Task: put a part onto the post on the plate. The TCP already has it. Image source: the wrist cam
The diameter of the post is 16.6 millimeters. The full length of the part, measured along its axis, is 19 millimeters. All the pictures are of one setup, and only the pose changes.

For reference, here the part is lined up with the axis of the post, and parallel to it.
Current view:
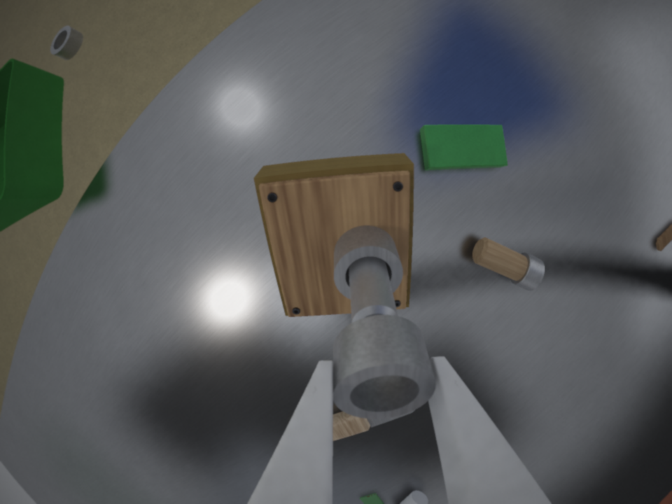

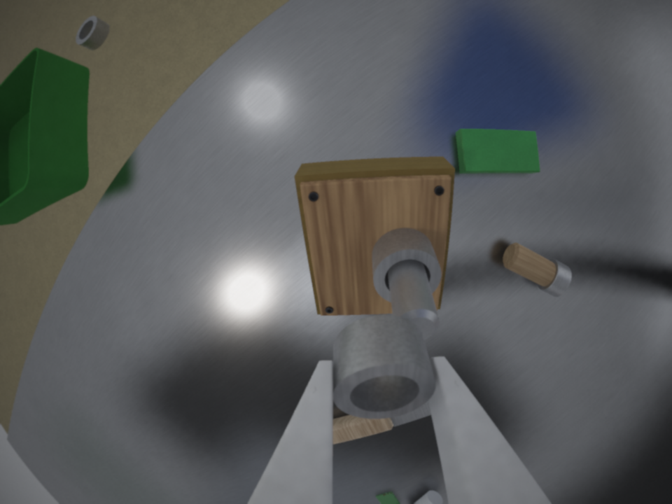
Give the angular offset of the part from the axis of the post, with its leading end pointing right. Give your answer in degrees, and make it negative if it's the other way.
-4
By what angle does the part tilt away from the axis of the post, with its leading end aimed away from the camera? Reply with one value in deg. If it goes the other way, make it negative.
0

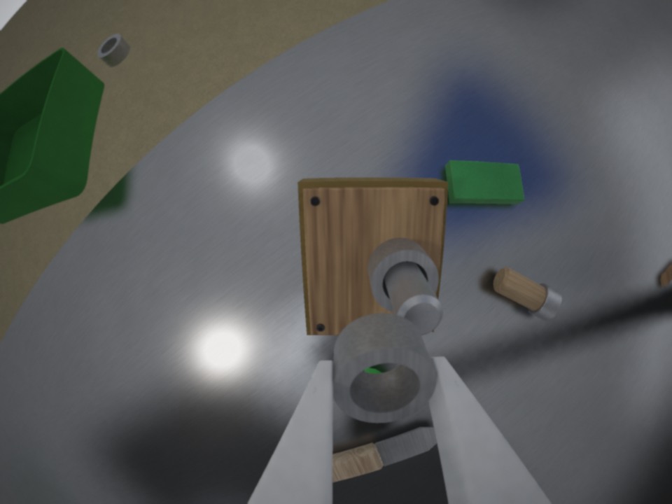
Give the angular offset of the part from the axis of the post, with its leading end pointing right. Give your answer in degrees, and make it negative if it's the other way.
0
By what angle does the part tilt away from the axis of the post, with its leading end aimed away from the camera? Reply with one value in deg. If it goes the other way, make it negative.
0

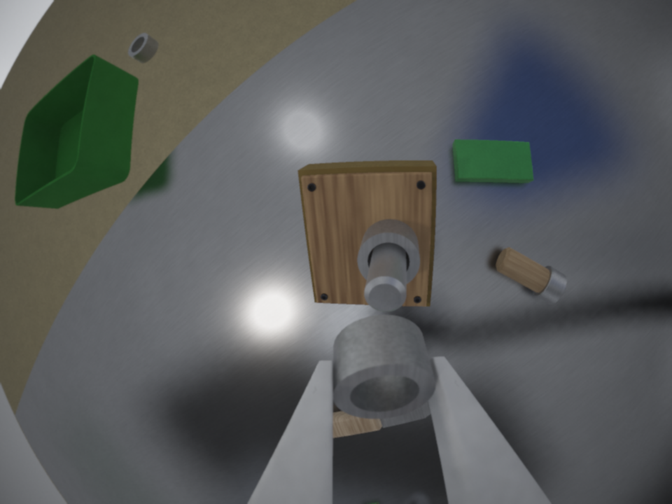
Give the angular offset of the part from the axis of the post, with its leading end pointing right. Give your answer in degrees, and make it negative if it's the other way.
-11
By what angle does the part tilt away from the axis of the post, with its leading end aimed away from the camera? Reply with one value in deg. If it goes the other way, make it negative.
-6

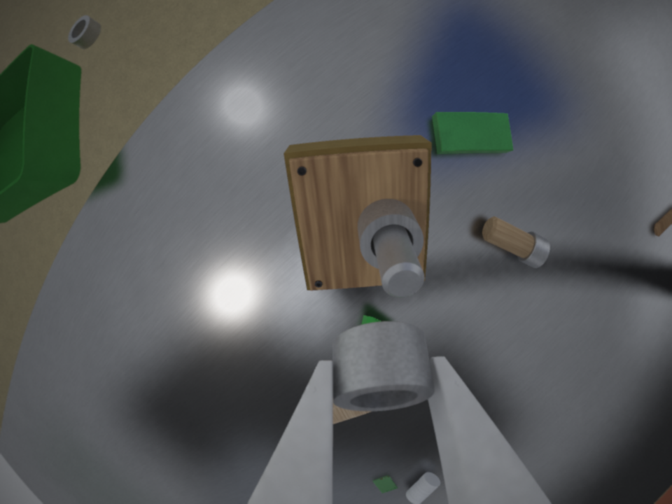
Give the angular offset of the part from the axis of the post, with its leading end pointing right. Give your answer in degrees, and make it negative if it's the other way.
3
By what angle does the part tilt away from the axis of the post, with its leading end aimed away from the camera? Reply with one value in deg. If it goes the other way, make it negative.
-16
